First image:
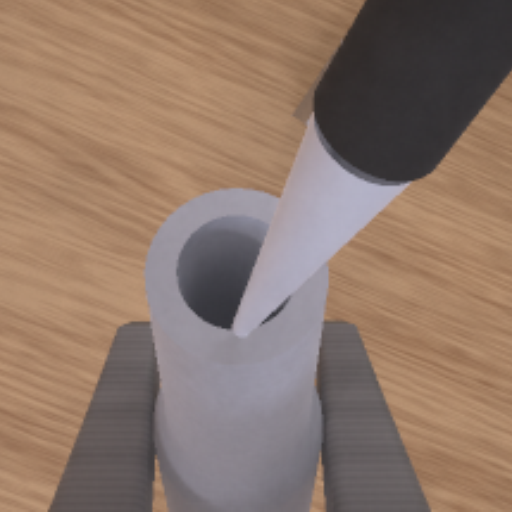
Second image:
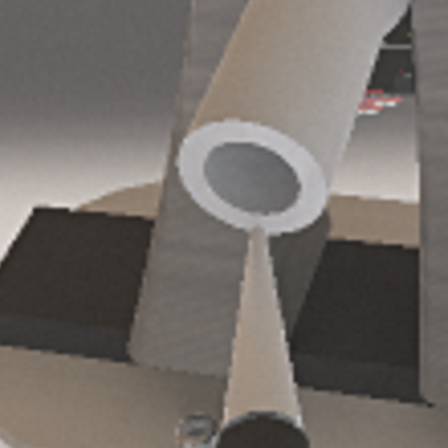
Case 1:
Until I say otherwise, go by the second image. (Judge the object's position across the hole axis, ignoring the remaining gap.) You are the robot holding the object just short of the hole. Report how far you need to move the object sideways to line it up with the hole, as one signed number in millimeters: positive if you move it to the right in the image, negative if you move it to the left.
-2.2 mm
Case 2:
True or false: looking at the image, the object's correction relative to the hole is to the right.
False
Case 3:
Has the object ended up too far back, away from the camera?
Yes
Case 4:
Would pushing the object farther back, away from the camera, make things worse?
Yes
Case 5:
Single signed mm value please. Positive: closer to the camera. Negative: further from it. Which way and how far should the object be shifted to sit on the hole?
4.5
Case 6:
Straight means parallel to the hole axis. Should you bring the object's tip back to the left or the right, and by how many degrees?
The right, 15.3°
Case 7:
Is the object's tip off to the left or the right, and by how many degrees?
The left, 15.3°
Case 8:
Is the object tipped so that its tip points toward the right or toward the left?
Its tip points toward the left.
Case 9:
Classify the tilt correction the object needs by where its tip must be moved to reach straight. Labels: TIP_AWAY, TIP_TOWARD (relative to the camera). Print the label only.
TIP_TOWARD
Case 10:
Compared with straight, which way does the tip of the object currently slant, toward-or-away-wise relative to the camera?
Away from the camera
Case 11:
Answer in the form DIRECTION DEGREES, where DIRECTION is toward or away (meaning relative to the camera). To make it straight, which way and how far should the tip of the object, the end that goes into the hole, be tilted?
toward 8.9
